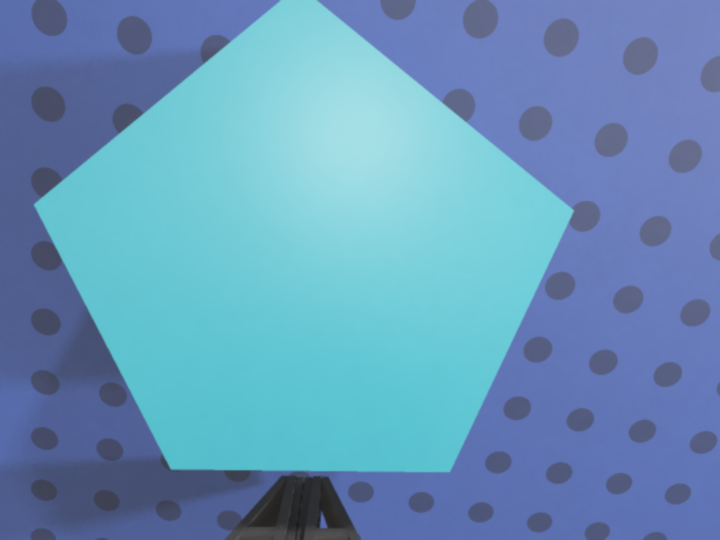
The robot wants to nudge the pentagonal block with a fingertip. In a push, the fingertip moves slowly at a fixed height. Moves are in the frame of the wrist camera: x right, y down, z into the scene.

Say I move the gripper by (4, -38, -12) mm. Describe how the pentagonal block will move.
It slides along with almost no turn.

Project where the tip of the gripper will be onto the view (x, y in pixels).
(318, 317)

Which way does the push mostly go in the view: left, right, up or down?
up

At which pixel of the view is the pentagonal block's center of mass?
(318, 251)

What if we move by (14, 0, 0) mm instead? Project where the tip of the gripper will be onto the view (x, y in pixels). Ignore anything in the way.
(372, 491)
